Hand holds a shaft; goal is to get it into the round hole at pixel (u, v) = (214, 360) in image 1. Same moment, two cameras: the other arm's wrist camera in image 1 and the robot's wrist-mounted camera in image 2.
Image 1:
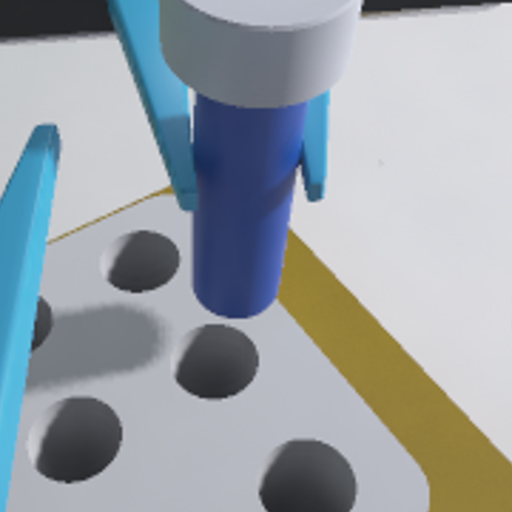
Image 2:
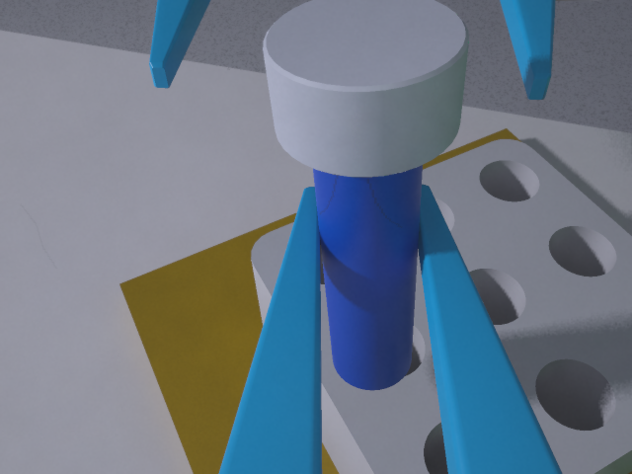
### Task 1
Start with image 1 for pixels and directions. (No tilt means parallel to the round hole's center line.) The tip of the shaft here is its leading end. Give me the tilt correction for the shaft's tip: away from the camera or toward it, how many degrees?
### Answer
Toward the camera, 5°
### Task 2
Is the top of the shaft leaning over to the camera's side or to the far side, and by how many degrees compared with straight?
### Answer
To the camera's side, 5 degrees.
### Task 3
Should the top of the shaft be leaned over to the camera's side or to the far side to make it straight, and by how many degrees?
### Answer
To the far side, 5 degrees.
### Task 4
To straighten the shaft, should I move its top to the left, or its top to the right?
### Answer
Top to the left
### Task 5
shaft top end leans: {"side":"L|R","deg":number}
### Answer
{"side":"R","deg":3}
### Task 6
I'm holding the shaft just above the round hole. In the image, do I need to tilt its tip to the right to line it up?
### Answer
Yes
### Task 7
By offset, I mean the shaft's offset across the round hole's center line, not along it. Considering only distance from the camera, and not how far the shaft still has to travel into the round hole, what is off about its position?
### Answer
It is too far from the camera
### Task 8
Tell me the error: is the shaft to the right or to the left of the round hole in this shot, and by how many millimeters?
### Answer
To the right, 5 millimeters
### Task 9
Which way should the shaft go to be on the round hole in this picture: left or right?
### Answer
left
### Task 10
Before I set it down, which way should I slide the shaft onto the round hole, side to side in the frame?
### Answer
Left
